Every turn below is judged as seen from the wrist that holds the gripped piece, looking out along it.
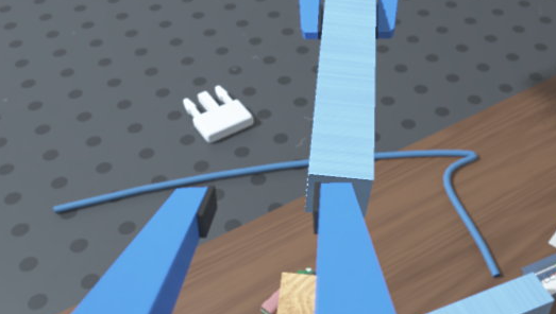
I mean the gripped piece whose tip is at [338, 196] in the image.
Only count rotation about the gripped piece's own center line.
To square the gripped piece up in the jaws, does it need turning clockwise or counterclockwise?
Clockwise
